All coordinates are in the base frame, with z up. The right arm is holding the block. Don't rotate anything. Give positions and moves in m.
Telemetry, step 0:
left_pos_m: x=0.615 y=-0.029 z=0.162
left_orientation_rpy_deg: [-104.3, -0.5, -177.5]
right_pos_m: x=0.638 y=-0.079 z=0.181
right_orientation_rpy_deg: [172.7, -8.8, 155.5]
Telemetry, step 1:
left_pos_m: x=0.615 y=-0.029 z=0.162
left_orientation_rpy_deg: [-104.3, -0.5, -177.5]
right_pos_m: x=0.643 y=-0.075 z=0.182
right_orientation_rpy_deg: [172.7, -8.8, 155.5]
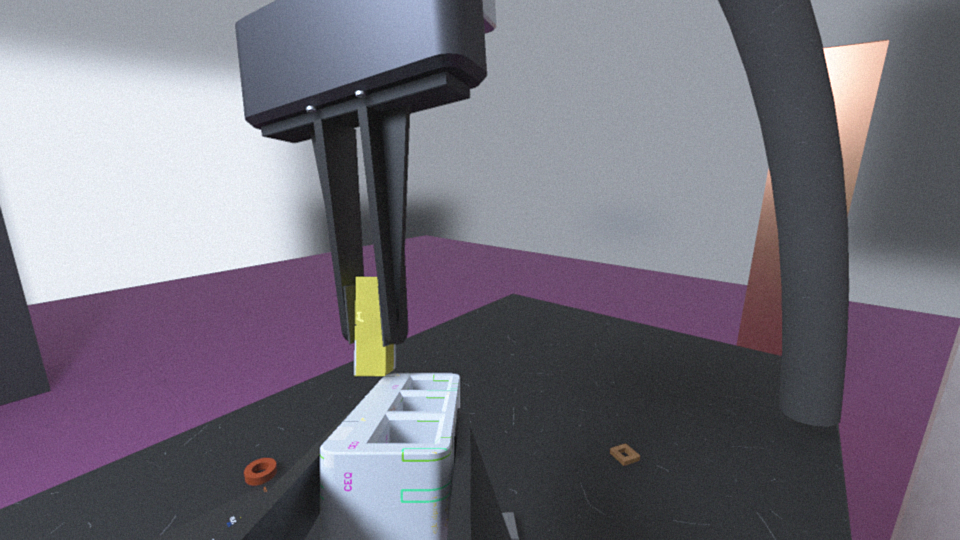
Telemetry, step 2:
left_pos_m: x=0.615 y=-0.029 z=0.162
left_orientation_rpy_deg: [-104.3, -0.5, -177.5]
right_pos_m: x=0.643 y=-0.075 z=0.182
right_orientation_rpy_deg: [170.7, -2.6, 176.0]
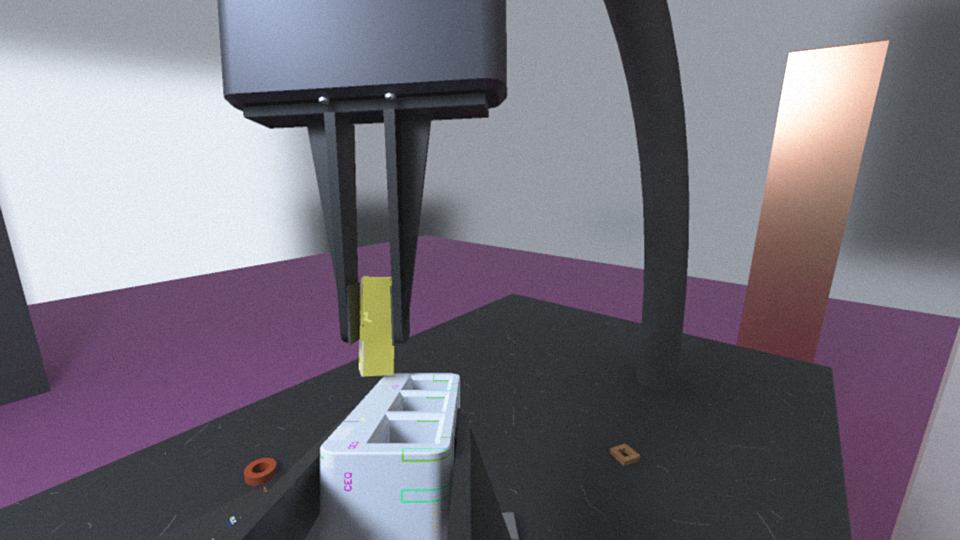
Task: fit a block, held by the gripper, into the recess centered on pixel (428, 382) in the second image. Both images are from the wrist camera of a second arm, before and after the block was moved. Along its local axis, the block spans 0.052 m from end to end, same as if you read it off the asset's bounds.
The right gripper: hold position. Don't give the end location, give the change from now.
x=0.000 y=0.000 z=0.000
